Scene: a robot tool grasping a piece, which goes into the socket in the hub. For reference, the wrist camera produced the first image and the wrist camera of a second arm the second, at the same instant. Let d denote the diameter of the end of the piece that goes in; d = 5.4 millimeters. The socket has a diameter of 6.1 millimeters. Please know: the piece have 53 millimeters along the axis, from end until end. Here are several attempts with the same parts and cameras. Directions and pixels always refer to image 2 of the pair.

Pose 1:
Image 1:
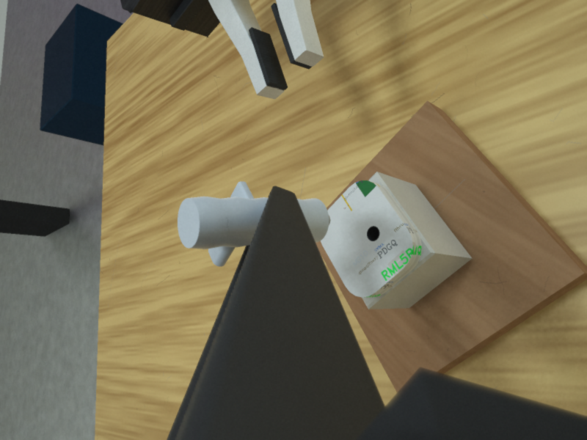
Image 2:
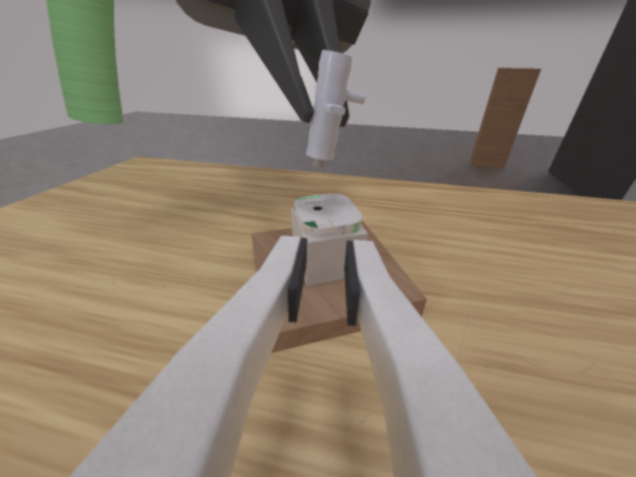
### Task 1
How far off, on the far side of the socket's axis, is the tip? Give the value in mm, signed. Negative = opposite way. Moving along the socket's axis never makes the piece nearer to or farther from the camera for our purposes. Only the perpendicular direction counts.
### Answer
-2
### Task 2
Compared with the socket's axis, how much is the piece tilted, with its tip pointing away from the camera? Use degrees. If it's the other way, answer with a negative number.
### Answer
-4
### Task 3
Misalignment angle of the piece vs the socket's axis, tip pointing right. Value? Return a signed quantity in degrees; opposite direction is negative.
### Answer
-10
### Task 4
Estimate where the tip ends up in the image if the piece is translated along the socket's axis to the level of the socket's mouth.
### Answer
[318, 210]
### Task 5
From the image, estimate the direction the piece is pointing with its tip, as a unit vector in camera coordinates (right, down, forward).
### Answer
[-0.18, 0.86, 0.48]

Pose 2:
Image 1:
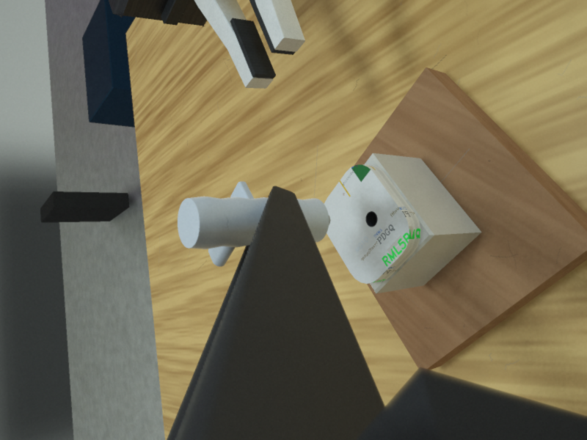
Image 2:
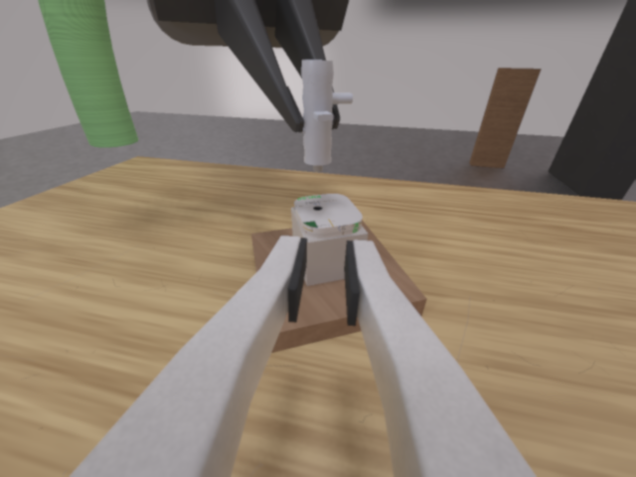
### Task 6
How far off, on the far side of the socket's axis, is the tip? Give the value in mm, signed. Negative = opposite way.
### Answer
0
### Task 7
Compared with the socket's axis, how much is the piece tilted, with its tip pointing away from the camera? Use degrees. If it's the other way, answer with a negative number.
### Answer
0
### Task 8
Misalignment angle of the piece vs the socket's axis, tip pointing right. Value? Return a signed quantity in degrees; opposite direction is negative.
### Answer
0
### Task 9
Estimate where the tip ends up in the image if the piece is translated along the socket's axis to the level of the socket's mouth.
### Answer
[317, 208]
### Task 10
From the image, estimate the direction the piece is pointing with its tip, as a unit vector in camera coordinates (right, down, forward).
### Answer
[-0.01, 0.84, 0.55]

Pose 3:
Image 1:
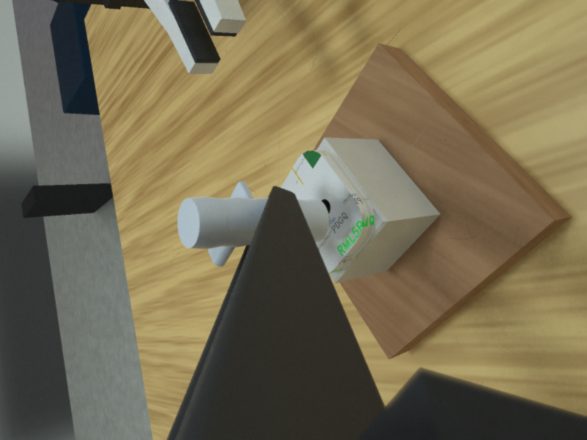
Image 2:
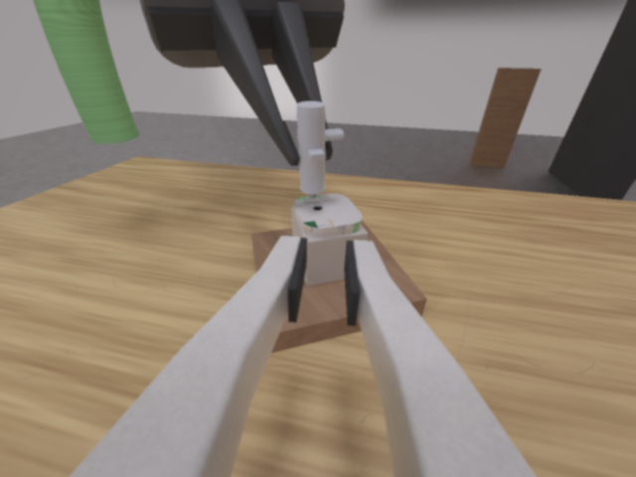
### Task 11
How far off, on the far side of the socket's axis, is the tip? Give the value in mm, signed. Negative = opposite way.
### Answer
6
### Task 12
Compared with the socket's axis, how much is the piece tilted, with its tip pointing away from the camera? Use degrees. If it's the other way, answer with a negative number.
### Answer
4
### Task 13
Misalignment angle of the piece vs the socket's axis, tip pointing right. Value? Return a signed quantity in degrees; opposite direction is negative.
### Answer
1
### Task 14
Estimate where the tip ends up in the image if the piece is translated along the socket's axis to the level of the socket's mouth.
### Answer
[313, 203]
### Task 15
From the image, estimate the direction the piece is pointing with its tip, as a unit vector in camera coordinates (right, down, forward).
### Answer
[-0.01, 0.79, 0.61]

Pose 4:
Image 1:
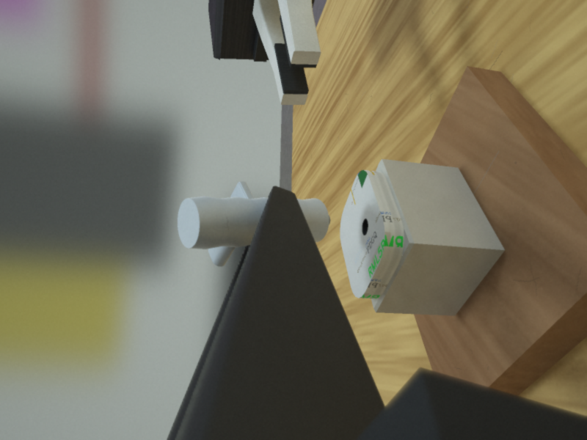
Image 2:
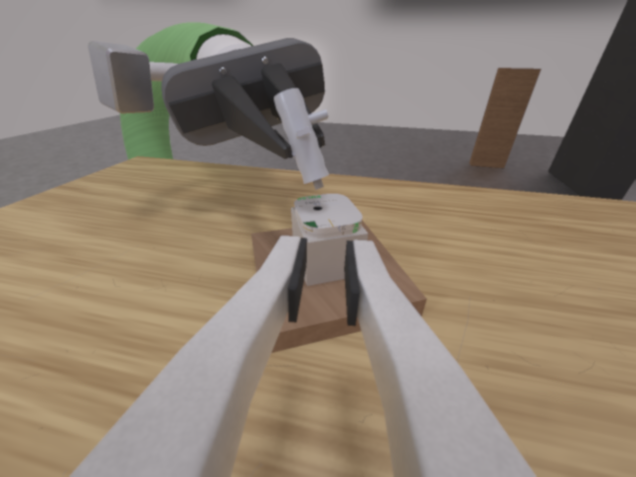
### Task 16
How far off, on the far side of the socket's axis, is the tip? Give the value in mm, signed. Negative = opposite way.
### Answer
-2
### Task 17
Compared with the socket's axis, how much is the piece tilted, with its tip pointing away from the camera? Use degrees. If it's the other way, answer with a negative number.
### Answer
-19
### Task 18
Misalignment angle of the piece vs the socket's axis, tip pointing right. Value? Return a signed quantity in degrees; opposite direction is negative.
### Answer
20
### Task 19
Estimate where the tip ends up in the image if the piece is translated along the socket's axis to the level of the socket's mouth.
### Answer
[319, 209]
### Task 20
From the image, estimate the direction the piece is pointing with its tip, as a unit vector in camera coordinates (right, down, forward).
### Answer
[0.33, 0.91, 0.25]
